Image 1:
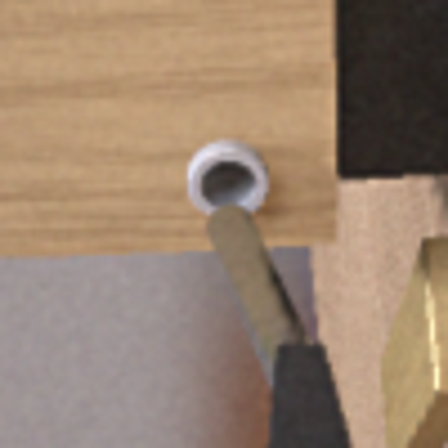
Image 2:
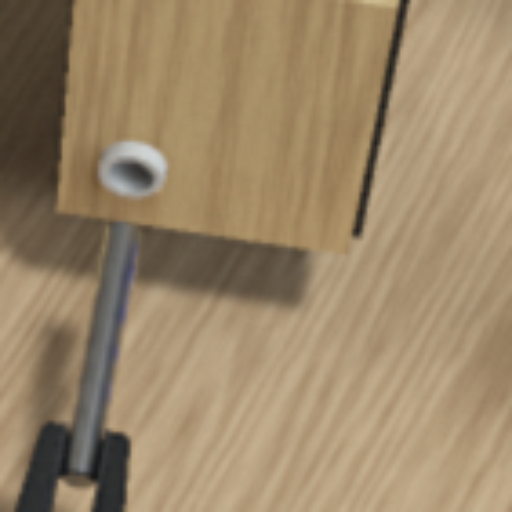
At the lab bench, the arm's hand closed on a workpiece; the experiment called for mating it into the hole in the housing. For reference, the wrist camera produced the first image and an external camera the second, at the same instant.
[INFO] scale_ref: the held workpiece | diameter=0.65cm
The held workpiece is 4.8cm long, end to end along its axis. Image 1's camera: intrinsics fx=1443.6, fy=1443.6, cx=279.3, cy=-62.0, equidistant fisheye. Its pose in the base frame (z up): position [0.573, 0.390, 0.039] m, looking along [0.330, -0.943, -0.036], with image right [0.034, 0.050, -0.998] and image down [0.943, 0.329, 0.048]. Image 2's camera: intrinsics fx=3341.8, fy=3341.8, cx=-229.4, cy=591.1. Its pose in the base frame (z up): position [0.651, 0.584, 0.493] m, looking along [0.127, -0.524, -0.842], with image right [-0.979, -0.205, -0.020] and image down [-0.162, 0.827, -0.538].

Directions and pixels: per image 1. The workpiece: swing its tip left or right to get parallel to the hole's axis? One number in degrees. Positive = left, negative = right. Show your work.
Tip at (228, 223)
20 mm back along its center line: (262, 301)
If it were straight, that would be at (231, 303)
The difference has a component of 31.3 px right
At about 8.03 px/mm, that's 31.3 / 8.03 = 3.9 mm
Its back end leans asin(3.9 / 20) = 11° that way, so its tip points left
So: -11
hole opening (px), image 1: (228, 185)
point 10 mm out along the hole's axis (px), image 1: (230, 220)
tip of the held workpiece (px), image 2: (124, 229)
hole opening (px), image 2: (130, 176)
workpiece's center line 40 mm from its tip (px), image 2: (85, 439)
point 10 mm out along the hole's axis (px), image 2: (121, 221)
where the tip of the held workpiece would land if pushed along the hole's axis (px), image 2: (134, 176)
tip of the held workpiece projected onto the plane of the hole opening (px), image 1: (227, 181)
